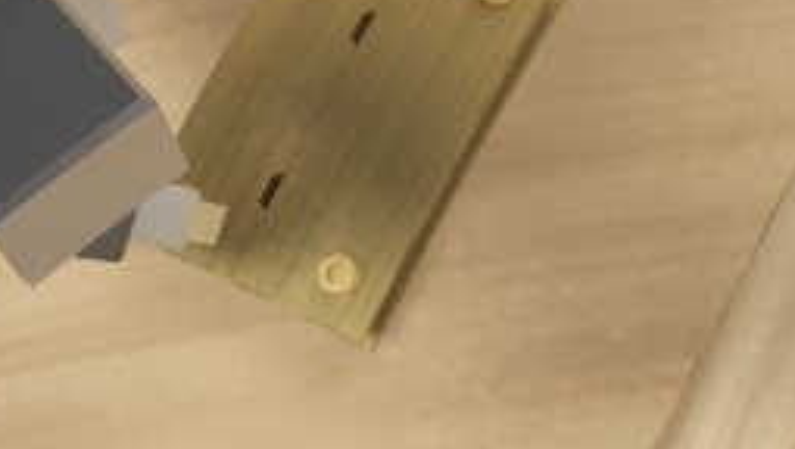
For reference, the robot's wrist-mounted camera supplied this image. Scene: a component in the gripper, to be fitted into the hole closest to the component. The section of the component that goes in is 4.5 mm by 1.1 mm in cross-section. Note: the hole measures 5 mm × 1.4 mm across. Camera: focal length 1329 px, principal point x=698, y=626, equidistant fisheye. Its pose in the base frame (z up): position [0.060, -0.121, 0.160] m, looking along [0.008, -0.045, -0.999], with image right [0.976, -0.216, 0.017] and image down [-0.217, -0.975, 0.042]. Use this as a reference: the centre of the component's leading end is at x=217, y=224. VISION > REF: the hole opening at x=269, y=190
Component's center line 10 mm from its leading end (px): x=156, y=213
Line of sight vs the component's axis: 42 degrees
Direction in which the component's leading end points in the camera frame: [0.35, -0.12, 0.93]
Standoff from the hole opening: 6 mm
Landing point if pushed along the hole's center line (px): x=234, y=236
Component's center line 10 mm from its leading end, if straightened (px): x=186, y=201
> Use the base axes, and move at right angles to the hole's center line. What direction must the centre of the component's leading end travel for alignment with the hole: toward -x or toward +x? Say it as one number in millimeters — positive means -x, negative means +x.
-5
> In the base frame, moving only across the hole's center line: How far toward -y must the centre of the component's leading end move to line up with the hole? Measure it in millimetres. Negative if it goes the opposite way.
-4
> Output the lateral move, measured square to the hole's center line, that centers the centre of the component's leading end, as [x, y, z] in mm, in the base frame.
[5.1, 4.3, 0.0]
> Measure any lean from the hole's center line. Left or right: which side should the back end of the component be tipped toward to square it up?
Right
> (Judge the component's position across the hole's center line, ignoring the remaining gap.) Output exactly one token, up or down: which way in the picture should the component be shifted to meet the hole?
up
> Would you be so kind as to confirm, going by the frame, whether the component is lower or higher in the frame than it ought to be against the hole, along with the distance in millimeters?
Lower, 5 mm
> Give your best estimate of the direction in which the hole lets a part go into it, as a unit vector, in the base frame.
[0.00, 0.00, -1.00]
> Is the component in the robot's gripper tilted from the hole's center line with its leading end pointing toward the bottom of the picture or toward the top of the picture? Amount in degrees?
5 degrees up
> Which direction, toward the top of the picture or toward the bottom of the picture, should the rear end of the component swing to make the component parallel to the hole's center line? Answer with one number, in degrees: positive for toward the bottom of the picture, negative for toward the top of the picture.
-5
